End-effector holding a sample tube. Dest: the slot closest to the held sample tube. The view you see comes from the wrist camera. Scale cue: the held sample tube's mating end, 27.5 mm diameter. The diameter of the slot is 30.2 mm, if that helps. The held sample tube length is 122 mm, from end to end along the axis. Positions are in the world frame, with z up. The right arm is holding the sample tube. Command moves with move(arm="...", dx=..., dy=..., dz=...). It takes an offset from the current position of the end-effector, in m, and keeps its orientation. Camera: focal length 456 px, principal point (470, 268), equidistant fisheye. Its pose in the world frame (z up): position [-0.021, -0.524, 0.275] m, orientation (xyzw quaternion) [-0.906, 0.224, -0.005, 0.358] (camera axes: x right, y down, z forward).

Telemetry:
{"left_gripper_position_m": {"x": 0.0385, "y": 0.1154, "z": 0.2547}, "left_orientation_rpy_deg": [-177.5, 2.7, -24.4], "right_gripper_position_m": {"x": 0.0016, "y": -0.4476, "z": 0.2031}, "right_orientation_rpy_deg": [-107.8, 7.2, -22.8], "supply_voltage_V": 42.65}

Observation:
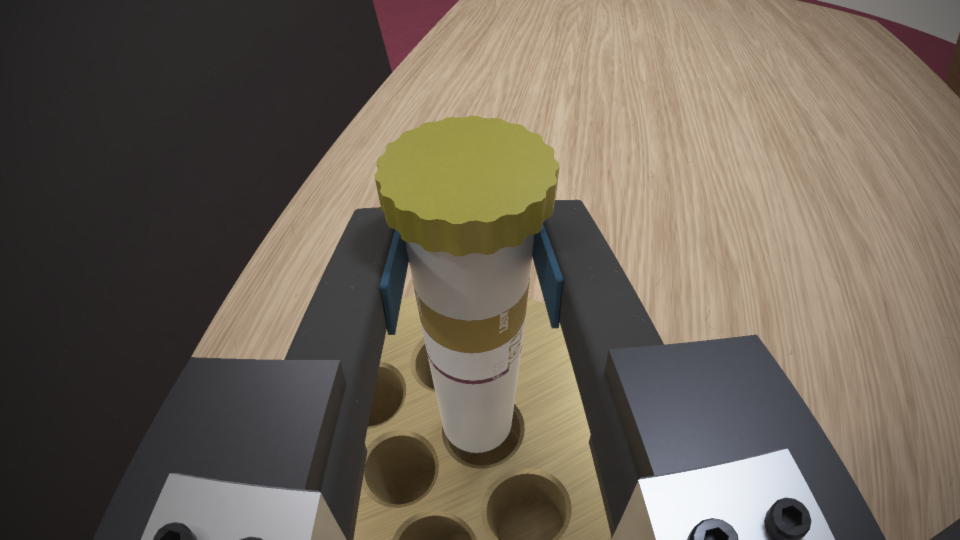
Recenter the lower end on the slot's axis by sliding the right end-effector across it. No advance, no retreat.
move(arm="right", dx=0.0008, dy=-0.0025, dz=0.0000)
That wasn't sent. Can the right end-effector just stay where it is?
move(arm="right", dx=0.0000, dy=0.0000, dz=0.0000)
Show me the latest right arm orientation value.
[-107.8, 7.2, -22.8]
